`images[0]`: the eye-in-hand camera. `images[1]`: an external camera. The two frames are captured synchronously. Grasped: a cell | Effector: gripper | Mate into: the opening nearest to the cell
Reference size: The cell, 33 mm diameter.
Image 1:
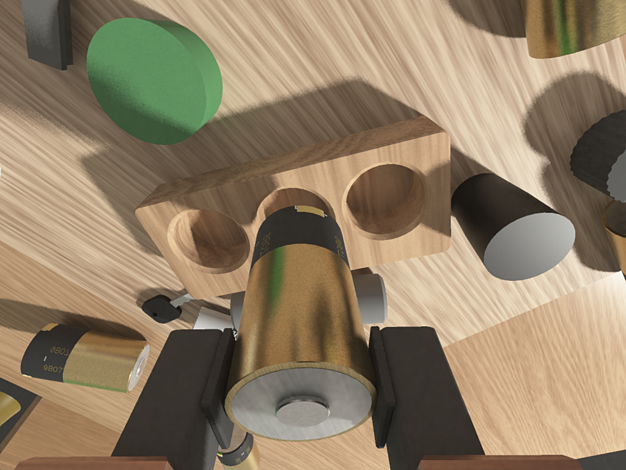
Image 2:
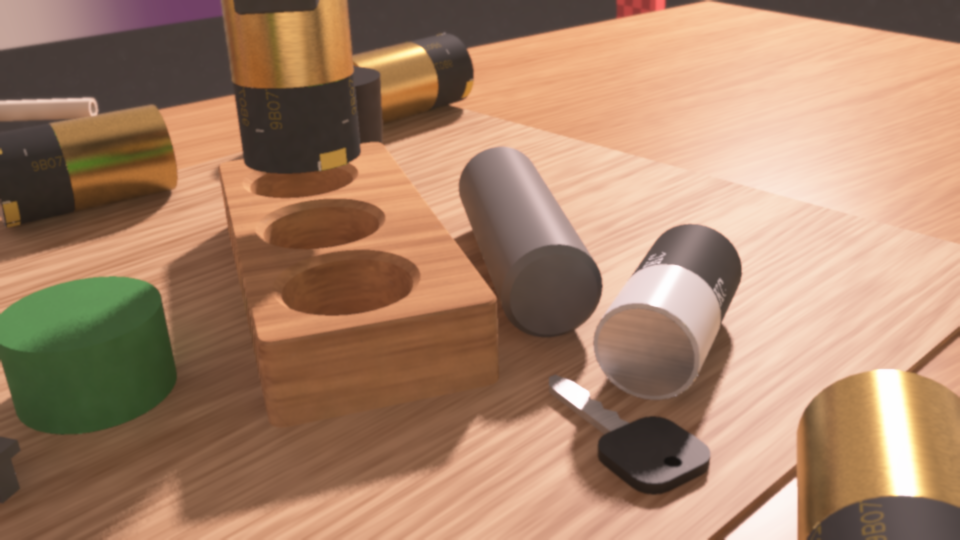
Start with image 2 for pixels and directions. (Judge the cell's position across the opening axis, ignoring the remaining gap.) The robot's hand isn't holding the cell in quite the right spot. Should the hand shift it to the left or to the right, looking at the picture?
It should shift it to the right.
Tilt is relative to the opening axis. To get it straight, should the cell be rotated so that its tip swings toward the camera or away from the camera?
Away from the camera
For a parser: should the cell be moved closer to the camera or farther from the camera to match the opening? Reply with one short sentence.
It should be moved closer to the camera.
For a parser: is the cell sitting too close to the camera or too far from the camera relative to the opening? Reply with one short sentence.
It is too far from the camera.
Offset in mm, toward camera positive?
-4 mm
